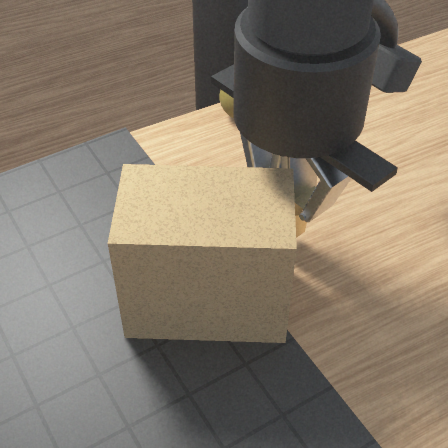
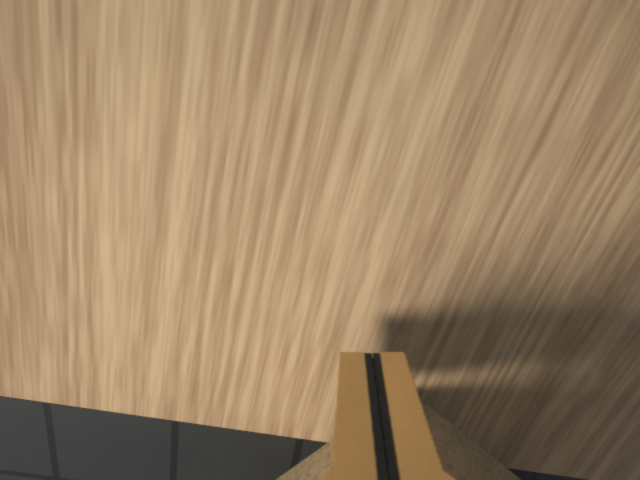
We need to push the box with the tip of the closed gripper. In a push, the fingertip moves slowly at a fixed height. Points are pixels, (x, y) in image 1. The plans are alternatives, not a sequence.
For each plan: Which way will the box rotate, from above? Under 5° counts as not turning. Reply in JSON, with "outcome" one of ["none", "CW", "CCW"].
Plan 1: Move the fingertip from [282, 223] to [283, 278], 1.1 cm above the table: {"outcome": "CW"}
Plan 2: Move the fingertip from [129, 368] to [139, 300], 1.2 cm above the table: {"outcome": "CW"}
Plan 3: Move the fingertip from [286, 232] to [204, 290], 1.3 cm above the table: {"outcome": "CW"}
